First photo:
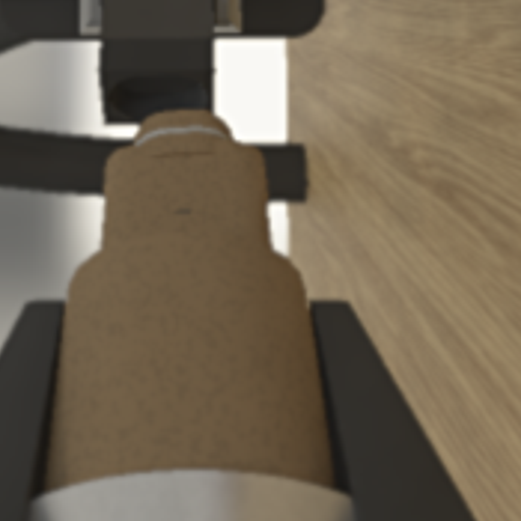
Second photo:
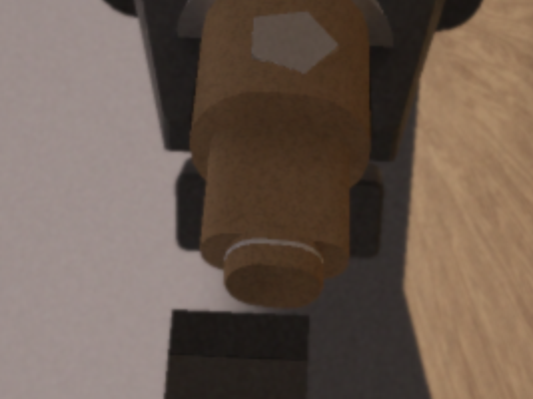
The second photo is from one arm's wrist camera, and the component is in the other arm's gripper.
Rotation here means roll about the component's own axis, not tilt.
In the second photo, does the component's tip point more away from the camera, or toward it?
toward
